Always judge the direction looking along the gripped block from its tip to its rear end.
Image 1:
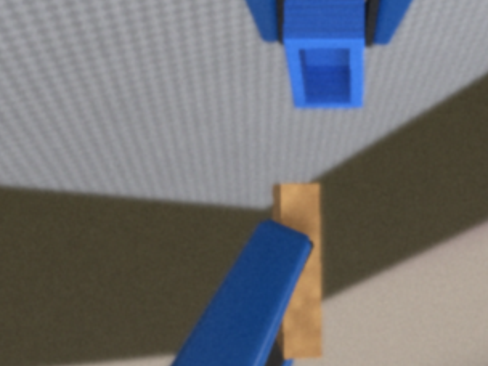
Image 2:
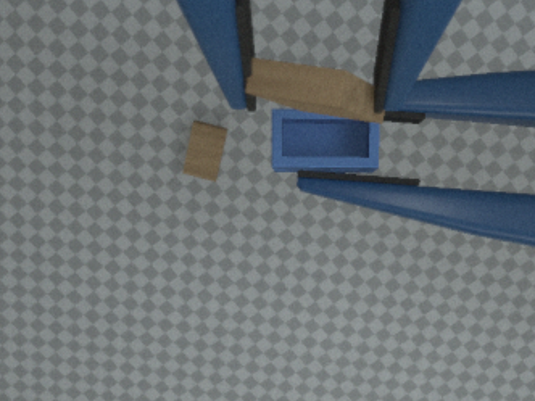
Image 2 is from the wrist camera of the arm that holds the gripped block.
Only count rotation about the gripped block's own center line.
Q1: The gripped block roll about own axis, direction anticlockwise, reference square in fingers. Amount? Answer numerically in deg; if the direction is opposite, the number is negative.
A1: 10

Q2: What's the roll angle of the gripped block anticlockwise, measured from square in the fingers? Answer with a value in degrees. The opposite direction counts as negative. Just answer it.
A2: 10
